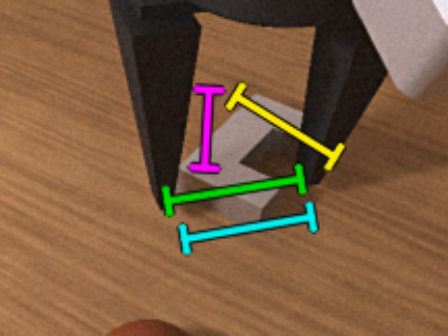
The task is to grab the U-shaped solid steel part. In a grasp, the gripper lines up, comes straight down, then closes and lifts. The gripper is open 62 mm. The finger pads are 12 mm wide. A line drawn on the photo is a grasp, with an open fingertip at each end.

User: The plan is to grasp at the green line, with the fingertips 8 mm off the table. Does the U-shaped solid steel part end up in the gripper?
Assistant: Yes
